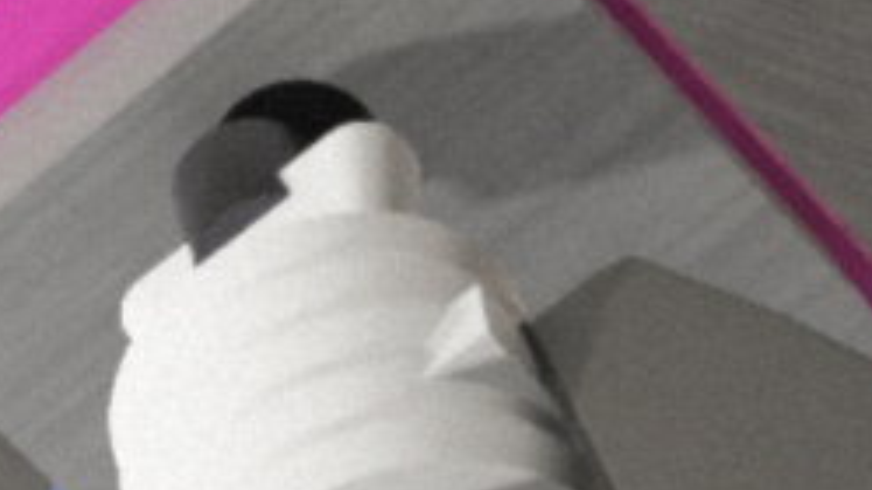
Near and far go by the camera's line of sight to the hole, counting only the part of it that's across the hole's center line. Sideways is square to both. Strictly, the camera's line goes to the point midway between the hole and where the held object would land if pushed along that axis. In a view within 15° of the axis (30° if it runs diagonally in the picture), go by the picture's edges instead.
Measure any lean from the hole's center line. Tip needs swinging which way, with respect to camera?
Away from the camera.
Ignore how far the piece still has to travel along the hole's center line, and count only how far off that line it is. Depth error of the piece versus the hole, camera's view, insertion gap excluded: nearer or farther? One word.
nearer
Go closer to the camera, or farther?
Farther.
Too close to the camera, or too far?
Too close.
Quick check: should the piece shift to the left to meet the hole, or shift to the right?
It should shift to the right.
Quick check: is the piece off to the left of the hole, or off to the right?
It's off to the left.
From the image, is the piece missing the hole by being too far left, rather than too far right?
Yes
